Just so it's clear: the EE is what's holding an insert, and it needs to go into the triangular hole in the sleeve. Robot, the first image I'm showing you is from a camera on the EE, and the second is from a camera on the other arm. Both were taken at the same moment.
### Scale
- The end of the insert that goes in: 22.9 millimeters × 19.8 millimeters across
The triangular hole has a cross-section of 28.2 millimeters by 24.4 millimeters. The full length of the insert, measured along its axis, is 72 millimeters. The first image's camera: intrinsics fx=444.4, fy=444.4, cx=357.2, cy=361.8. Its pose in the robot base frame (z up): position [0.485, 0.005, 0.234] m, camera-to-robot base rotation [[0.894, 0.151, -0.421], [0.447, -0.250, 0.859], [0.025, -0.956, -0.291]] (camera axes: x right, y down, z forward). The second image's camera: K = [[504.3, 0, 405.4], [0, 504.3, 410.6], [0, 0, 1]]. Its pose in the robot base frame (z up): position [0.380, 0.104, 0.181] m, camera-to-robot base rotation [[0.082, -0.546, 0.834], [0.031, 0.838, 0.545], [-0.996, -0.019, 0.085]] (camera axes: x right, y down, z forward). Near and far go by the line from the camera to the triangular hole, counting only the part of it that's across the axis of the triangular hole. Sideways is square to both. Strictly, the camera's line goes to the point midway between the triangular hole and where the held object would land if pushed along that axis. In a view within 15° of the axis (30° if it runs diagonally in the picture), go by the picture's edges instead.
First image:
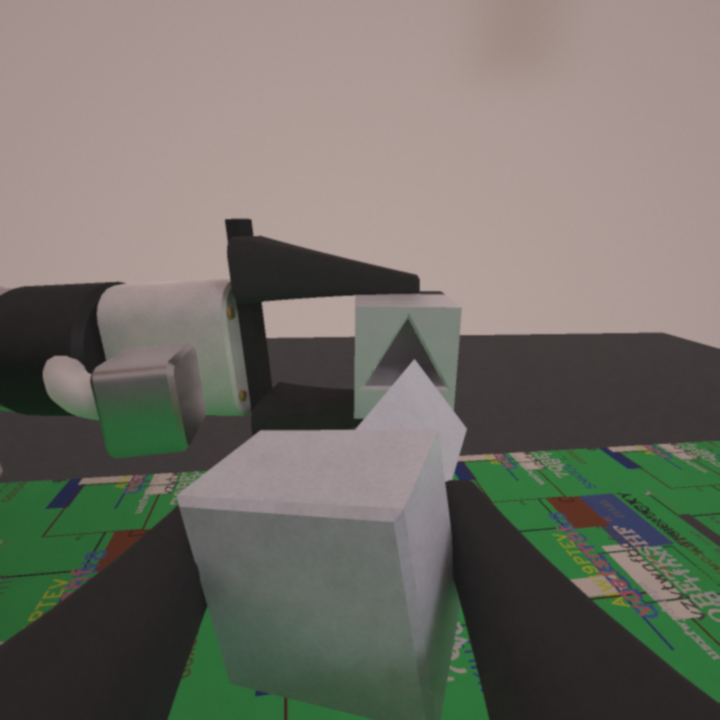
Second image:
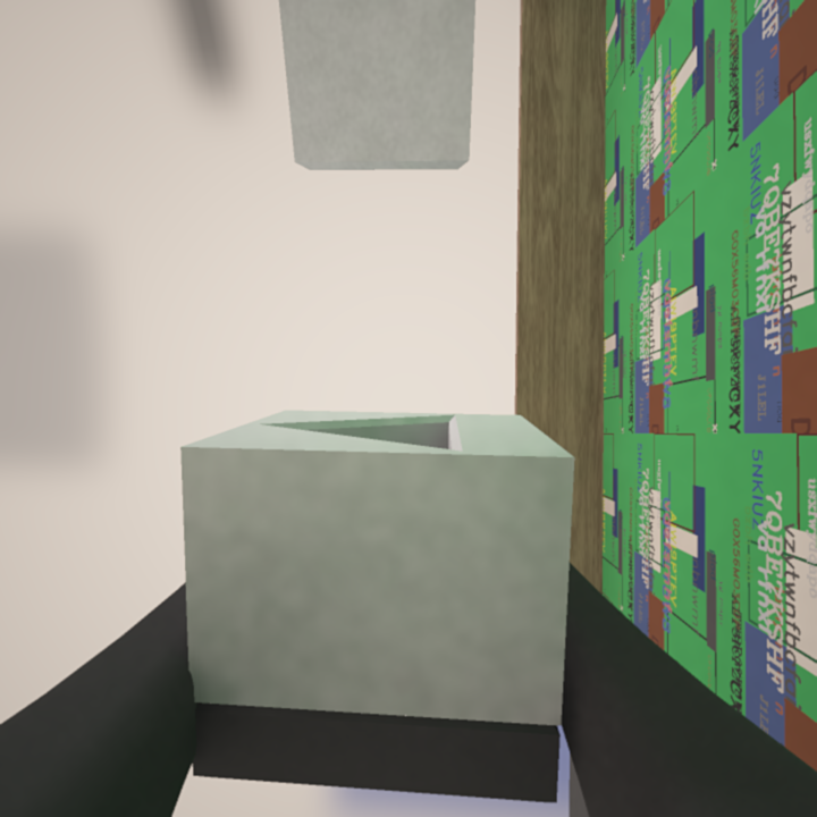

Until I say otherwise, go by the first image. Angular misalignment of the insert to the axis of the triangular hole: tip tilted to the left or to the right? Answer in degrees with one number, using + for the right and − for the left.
19

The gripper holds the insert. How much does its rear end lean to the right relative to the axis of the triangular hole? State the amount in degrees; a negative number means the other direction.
-19

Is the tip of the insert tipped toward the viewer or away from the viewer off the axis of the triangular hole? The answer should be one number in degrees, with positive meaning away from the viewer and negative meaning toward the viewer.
7

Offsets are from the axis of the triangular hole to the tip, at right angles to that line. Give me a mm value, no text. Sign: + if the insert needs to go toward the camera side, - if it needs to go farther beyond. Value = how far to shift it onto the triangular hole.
1.0

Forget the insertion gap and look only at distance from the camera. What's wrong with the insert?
Too far from the camera.

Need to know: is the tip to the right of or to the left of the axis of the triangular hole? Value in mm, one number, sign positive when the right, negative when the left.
0.3

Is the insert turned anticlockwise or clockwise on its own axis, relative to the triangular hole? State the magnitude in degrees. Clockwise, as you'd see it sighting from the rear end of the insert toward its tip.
10° anticlockwise

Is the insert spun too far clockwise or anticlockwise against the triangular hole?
anticlockwise
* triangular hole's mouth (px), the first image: (406, 364)
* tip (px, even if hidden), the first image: (421, 405)
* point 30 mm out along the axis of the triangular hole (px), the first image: (417, 397)
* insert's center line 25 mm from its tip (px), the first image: (397, 446)
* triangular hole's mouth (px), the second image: (390, 427)
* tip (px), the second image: (399, 168)
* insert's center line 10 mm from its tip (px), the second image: (397, 76)
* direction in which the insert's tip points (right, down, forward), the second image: [0.01, 0.90, 0.45]
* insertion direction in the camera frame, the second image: [-0.01, 0.99, 0.11]
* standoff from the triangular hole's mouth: 33.6 mm
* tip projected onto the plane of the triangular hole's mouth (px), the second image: (396, 426)
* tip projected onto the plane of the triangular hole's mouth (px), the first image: (407, 367)

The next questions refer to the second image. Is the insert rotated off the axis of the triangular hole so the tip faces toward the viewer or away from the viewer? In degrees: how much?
20° away

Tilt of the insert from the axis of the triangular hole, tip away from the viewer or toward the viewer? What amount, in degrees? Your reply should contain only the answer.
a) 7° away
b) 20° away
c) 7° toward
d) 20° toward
b
